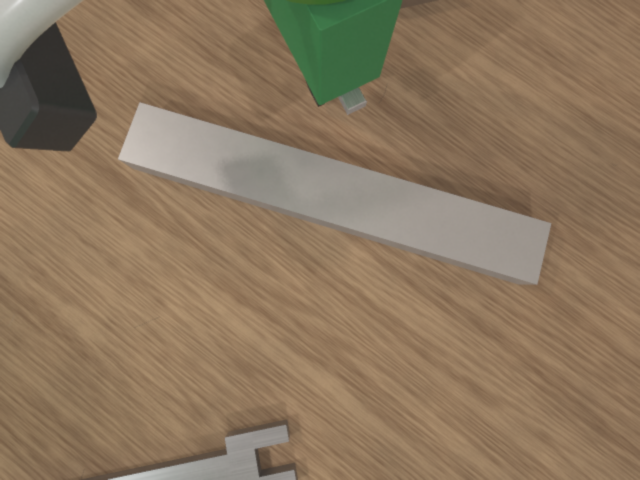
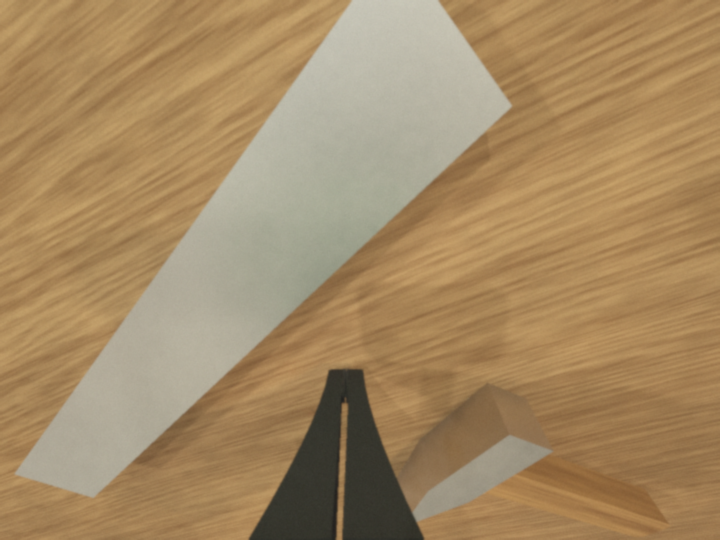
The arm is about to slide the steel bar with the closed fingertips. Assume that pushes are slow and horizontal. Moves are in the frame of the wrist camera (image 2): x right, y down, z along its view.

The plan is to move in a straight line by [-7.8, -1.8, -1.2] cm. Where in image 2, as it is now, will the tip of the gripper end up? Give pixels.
[158, 338]

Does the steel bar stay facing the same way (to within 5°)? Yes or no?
Yes
